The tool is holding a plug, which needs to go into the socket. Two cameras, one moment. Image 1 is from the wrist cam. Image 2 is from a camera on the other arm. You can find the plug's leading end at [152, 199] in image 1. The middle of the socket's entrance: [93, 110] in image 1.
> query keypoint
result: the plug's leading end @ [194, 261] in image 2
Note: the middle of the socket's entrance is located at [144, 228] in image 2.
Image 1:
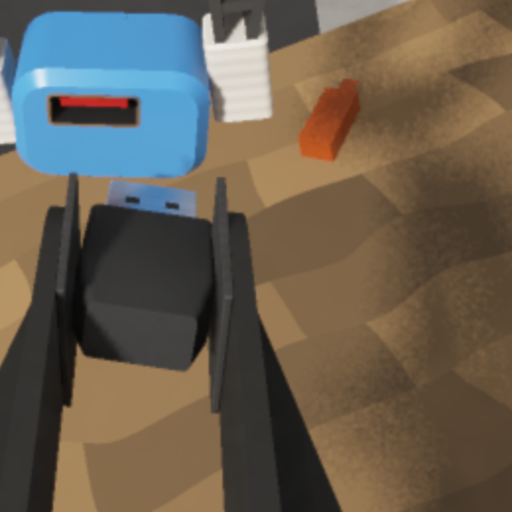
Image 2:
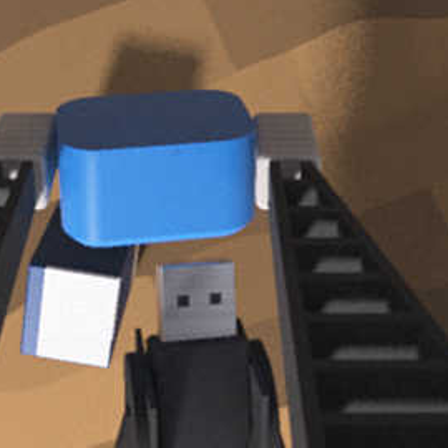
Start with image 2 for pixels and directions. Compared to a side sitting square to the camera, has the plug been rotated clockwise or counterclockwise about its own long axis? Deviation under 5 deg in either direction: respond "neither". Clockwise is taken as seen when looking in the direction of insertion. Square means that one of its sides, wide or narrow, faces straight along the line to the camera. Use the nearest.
Clockwise
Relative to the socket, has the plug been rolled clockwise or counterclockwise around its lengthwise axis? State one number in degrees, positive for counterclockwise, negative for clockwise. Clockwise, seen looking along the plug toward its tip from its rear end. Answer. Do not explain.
-6
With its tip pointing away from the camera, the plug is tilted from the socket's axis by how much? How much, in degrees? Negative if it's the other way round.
20
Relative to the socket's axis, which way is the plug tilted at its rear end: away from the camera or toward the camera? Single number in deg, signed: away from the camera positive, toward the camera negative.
-20
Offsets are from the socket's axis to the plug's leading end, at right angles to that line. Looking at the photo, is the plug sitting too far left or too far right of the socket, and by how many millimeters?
Too far right, 7.7 mm
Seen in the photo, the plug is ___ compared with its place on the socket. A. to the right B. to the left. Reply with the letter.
A
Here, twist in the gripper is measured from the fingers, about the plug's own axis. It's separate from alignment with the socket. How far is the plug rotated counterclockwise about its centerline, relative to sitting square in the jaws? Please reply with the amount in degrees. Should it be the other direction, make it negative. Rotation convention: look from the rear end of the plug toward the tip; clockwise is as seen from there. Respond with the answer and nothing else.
-6
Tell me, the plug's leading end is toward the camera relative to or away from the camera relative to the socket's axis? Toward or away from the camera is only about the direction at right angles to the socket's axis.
Away
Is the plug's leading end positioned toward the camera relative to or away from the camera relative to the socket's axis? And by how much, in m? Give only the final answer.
Away, 0.0080 m
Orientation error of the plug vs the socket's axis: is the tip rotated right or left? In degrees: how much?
0 deg
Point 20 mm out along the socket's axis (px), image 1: [83, 213]
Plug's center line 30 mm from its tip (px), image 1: [140, 322]
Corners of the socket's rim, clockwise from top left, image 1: [49, 96], [137, 98], [137, 125], [51, 122]
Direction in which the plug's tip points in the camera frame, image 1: [0.09, -0.30, 0.95]
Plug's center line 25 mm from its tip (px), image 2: [199, 418]
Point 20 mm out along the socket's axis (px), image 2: [147, 343]
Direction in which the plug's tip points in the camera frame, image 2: [-0.03, -1.00, 0.03]
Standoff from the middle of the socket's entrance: 0.0104 m
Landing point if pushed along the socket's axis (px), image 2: [194, 203]
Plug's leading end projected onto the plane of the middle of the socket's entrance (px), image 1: [153, 148]
